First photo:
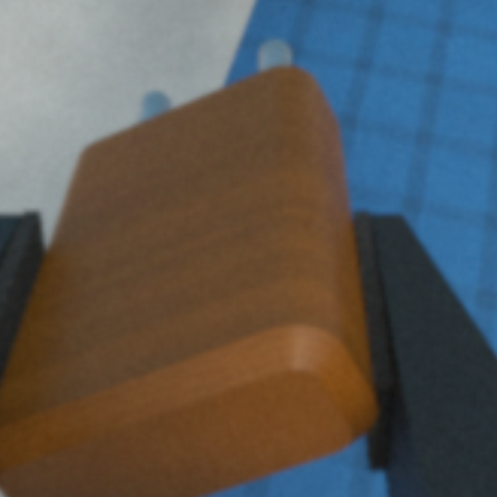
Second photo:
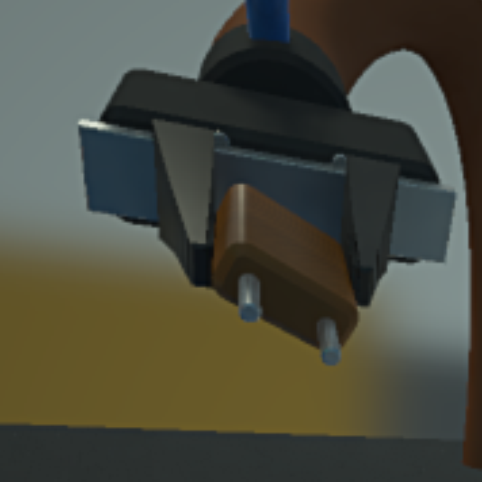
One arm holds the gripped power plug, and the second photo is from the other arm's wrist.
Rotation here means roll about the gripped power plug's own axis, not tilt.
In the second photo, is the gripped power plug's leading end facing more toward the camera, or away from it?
Toward
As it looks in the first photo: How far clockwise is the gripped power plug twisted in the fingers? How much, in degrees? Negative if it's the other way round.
-25
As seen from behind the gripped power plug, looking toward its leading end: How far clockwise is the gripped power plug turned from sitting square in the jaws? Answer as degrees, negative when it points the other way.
-25
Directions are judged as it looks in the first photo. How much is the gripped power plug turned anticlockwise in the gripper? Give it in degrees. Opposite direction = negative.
25
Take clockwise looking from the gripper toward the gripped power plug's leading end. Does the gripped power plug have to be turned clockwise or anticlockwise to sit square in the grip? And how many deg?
Clockwise, 25°
